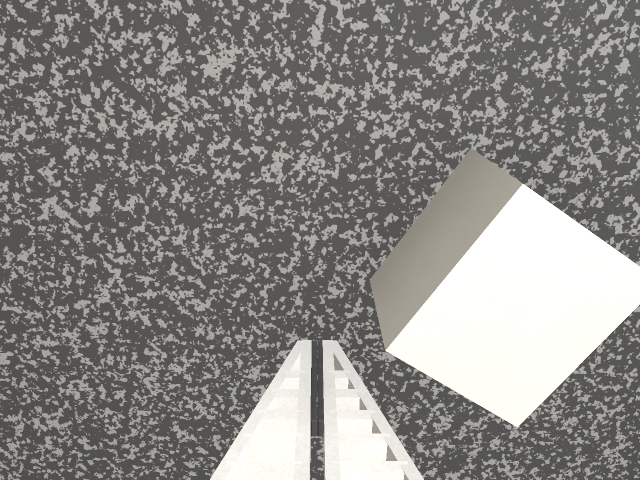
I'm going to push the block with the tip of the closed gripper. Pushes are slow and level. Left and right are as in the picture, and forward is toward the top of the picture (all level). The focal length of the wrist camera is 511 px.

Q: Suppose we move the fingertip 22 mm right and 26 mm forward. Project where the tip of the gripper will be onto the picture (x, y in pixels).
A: [392, 269]

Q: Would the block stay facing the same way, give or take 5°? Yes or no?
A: No

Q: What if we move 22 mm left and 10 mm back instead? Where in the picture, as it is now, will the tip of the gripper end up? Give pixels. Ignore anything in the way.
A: [247, 375]
